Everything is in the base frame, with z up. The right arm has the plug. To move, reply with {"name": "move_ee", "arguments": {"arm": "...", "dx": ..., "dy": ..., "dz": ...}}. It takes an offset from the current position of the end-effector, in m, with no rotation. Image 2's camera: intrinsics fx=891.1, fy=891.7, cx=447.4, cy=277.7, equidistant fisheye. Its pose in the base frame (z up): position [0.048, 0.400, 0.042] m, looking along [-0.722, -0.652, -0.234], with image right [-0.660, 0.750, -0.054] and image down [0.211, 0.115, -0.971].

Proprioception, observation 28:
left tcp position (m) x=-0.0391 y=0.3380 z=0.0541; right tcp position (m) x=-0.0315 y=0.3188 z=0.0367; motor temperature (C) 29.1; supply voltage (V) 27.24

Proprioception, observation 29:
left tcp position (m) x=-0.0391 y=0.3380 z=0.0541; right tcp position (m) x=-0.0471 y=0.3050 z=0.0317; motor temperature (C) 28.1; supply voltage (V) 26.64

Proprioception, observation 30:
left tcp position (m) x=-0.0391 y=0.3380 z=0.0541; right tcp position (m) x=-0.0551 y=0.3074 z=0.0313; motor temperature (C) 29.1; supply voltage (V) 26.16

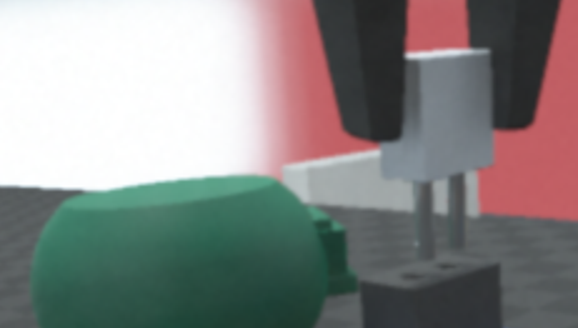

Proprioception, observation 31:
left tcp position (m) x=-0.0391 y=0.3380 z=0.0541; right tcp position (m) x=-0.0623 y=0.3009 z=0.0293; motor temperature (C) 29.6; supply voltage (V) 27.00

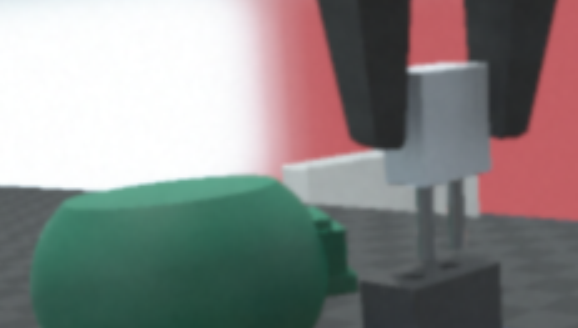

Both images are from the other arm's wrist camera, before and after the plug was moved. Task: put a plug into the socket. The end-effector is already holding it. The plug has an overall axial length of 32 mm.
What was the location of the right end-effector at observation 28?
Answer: x=-0.0315 y=0.3188 z=0.0367
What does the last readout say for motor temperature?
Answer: 29.6 C
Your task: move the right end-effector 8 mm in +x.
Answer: {"name": "move_ee", "arguments": {"arm": "right", "dx": 0.0080, "dy": 0.0000, "dz": 0.0000}}
